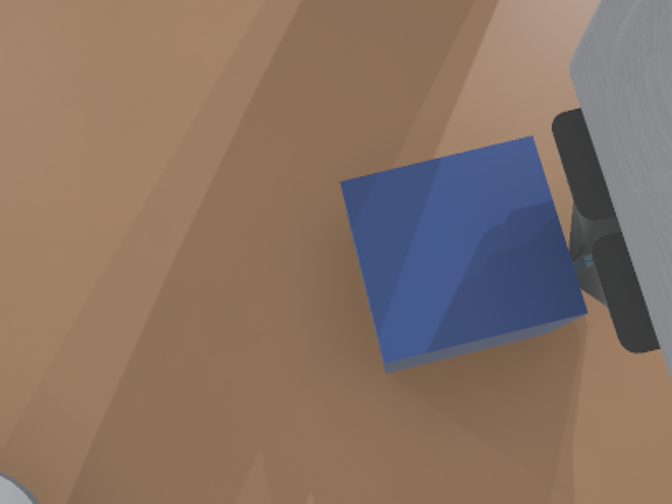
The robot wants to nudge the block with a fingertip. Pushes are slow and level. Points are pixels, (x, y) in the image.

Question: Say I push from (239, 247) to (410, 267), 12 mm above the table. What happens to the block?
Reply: It slides along with almost no turn.
